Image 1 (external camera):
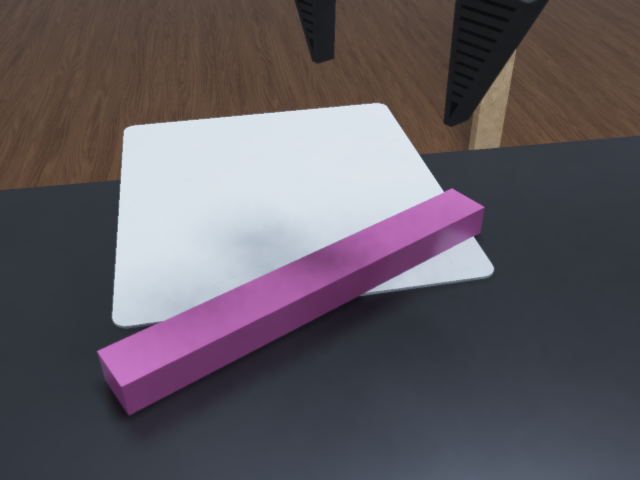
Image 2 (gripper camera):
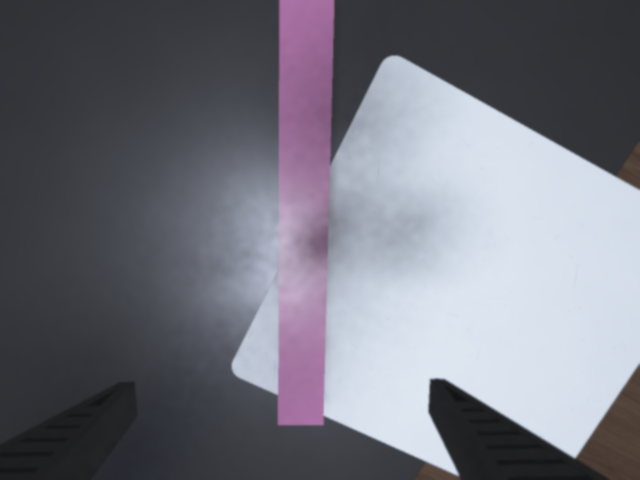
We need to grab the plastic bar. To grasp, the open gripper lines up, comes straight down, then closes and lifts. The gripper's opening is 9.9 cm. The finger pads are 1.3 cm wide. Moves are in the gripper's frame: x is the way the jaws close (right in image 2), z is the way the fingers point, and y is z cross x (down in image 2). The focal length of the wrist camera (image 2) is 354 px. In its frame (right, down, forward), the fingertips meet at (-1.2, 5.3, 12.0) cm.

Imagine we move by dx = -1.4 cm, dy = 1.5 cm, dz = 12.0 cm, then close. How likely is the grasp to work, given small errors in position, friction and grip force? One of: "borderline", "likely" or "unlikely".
likely

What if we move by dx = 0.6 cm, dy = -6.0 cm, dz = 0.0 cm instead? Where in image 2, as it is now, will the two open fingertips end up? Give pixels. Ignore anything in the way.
(141, 221) and (457, 220)

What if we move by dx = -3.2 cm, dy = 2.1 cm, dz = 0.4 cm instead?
(55, 446) and (333, 442)

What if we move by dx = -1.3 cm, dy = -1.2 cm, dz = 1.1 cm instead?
(113, 351) and (386, 349)

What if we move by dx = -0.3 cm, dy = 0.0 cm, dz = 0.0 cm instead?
(126, 399) and (419, 396)

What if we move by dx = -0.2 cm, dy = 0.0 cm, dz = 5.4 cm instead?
(187, 332) and (389, 330)

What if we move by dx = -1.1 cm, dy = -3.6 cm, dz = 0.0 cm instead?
(91, 296) and (399, 294)
